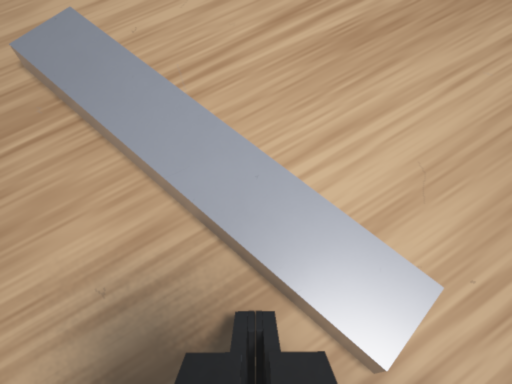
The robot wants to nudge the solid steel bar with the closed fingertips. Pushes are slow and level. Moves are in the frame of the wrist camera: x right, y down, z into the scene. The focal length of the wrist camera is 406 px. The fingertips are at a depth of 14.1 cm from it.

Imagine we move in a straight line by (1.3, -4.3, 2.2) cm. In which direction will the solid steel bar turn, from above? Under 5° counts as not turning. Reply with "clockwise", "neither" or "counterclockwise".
counterclockwise
